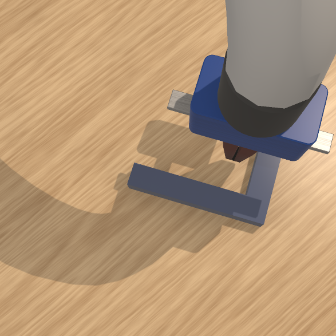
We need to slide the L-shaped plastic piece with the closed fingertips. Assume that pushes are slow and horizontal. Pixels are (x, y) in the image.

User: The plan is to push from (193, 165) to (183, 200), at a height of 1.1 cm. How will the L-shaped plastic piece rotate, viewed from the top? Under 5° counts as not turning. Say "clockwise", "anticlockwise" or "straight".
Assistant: anticlockwise
